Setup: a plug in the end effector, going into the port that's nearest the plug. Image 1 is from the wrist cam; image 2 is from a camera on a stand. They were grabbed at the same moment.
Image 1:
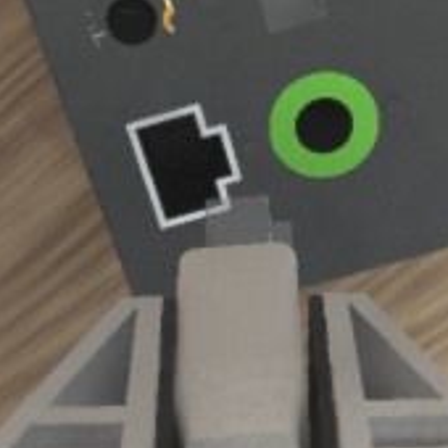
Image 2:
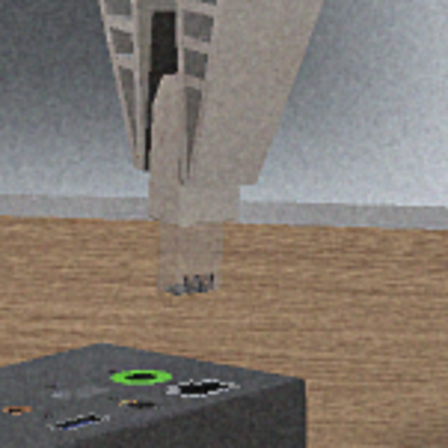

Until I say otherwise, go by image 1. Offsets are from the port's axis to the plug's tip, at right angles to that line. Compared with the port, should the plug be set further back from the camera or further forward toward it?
Further forward

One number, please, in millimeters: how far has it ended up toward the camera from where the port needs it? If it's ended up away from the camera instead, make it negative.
-1.3 mm

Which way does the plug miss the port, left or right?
right

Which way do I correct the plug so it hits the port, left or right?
left

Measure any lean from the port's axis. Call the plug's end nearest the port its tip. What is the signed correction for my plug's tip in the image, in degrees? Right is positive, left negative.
-4°

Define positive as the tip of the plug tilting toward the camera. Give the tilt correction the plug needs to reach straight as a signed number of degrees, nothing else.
-2

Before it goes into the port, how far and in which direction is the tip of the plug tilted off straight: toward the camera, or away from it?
2° toward the camera

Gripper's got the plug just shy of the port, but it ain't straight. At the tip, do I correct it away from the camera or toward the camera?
Away

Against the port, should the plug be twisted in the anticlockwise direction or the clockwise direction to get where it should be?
anticlockwise

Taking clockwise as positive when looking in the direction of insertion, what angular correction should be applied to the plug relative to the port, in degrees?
-10°

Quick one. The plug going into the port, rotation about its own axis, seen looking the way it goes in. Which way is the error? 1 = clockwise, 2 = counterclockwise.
1
